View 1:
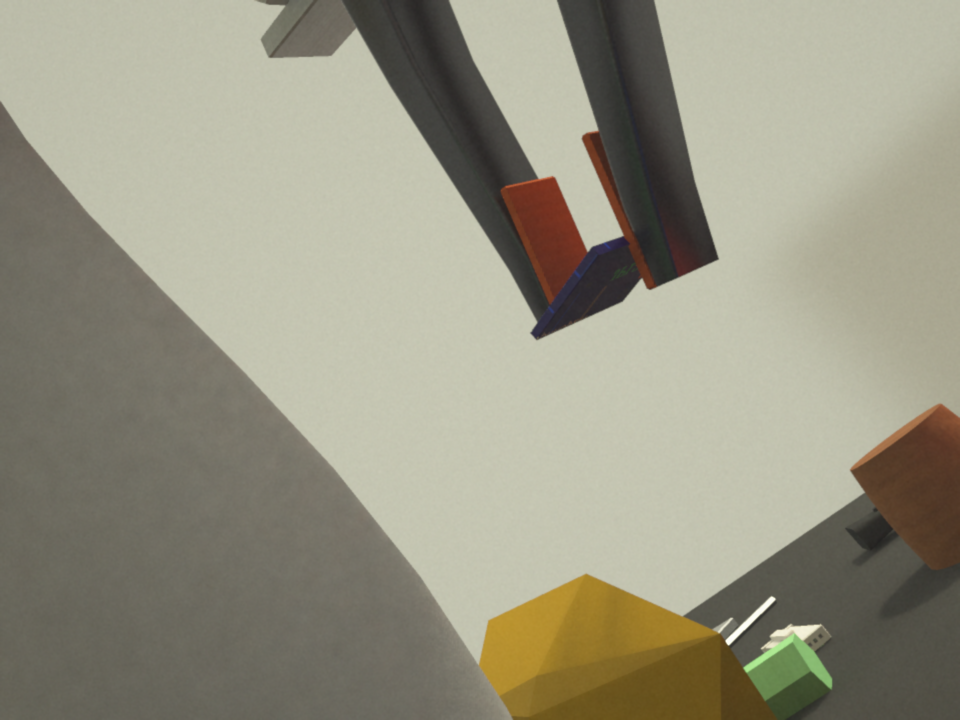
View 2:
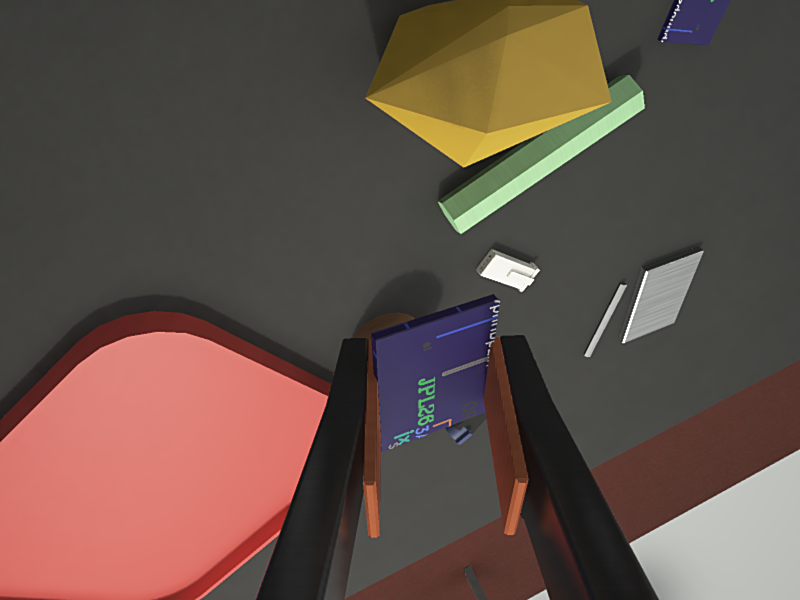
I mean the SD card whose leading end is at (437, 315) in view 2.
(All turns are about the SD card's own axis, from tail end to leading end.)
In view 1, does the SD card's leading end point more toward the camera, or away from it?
toward
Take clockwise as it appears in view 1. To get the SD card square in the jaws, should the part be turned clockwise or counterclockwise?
clockwise
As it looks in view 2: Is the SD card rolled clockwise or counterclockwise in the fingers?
counterclockwise
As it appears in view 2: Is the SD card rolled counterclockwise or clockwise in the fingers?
counterclockwise
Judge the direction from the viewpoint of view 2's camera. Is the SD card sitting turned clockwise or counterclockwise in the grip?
counterclockwise
